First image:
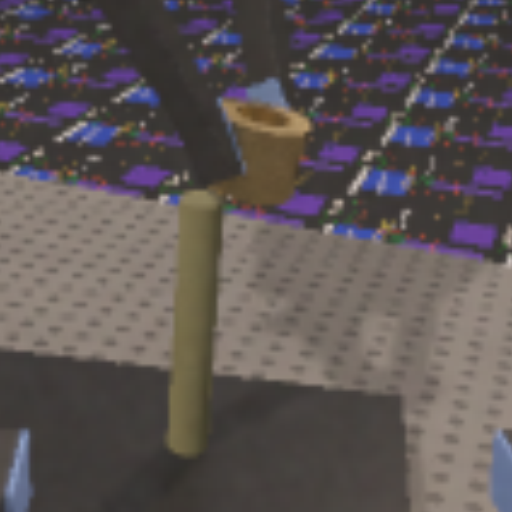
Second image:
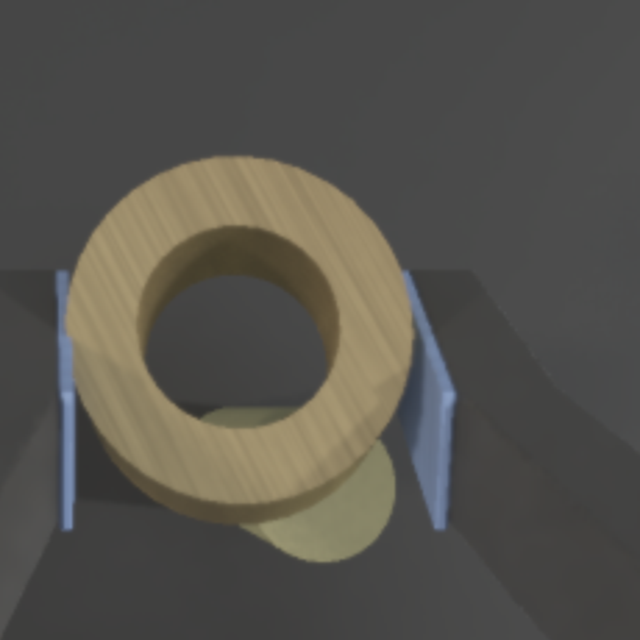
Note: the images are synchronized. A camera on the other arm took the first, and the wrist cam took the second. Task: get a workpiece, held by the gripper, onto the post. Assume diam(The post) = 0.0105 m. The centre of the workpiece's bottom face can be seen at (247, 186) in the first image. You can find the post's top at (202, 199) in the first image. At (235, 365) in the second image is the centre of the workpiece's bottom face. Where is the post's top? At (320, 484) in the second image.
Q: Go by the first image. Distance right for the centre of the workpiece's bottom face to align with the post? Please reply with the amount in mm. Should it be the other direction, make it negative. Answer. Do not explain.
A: -10.2

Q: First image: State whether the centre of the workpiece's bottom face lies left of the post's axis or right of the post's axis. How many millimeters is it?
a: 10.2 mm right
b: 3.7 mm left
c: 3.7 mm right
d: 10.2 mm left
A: a

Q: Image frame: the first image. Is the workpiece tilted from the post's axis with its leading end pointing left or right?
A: left

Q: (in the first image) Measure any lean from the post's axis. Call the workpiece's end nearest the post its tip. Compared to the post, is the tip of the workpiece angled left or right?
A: Left.
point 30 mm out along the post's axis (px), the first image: (209, 71)
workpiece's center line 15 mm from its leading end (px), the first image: (261, 125)
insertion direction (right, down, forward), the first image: [-0.04, 0.91, 0.41]
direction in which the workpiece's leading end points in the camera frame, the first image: [-0.18, 0.89, 0.41]
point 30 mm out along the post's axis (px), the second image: (389, 503)
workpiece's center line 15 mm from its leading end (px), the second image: (237, 331)
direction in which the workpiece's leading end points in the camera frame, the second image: [0.08, 0.34, 0.94]
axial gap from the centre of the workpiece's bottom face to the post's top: 3.5 mm
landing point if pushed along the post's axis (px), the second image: (230, 366)
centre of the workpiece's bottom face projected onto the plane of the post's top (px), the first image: (246, 201)
